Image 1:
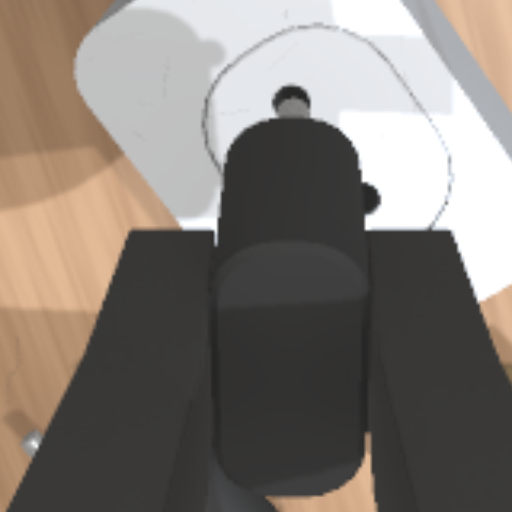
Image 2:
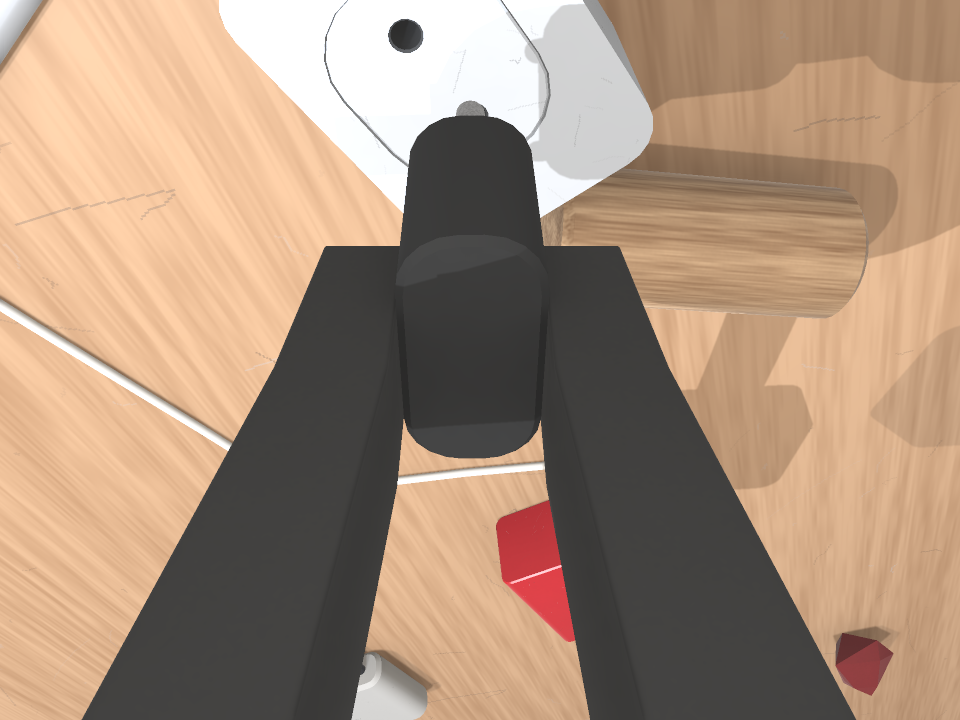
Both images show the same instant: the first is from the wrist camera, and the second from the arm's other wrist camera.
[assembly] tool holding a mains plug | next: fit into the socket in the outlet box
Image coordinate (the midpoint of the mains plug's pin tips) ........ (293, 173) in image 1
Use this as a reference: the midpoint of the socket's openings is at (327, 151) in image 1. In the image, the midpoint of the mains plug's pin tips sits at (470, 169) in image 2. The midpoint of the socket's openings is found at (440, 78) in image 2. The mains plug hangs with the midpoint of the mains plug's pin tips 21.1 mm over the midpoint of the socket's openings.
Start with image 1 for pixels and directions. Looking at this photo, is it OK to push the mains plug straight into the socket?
Not yet. Tilt the mains plug's back end 5° left and 5° to the near side, pivoting on its tip. Roll it 36° counterclockwise, as seen from its back end. Shift the mains plug 4.3 mm right and 4.1 mm to the far side. Then slide it straight in.

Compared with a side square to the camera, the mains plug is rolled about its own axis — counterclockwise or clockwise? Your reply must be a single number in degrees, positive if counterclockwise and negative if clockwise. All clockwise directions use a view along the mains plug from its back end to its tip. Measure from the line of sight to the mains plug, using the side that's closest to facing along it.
1

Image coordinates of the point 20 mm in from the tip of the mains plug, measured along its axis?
(292, 247)

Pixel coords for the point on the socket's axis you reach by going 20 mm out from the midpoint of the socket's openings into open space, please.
(318, 202)

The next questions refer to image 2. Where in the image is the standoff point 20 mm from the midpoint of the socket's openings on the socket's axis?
(447, 140)

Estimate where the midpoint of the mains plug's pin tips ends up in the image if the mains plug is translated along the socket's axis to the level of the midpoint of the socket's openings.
(461, 102)

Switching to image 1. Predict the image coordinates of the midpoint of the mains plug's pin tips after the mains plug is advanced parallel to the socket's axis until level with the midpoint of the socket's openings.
(304, 122)

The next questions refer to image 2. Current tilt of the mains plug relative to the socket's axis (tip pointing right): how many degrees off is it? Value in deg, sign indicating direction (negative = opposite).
4

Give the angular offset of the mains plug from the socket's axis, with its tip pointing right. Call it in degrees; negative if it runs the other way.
4

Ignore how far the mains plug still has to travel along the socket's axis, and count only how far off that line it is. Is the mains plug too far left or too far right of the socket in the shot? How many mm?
Right, 3.0 mm

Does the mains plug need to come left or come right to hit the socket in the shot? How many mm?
Left, 3.0 mm

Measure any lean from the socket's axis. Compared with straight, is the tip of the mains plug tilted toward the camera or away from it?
The tip is tilted 6° away from the camera.
